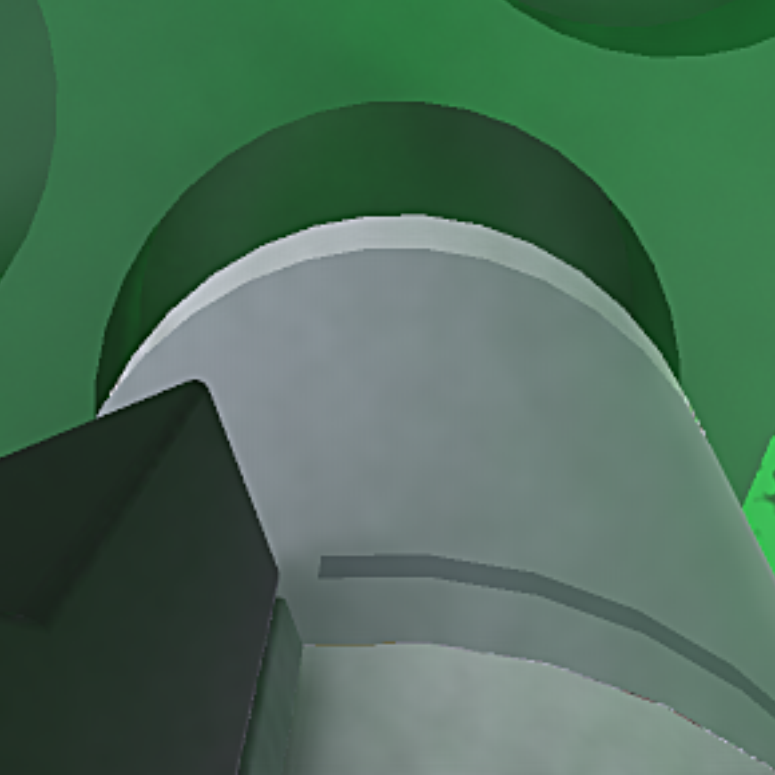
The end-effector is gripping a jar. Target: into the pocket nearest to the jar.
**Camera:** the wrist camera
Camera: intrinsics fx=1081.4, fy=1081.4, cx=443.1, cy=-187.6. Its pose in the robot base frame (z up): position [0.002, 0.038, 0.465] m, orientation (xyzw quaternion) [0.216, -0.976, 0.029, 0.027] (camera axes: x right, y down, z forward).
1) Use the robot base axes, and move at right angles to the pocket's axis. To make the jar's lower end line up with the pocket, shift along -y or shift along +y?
-y
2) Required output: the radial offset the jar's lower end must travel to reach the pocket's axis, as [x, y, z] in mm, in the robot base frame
[3.3, -6.6, 0.0]
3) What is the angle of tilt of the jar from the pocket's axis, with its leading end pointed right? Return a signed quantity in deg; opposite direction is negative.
+3
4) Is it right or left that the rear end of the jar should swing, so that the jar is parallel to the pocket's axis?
right
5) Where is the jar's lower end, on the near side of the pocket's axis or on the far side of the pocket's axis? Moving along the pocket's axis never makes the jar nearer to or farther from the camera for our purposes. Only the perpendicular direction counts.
far side
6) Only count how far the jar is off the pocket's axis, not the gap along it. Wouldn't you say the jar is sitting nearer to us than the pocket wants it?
No
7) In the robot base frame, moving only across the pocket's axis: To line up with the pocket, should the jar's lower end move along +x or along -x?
+x
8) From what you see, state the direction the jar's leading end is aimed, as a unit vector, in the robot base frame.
[-0.04, -0.02, -1.00]
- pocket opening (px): [392, 397]
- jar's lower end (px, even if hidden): [397, 530]
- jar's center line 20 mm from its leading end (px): [391, 695]
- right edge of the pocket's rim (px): [680, 375]
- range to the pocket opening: 12.6 cm
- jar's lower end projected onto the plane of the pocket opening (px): [395, 471]
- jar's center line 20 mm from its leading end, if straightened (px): [404, 694]
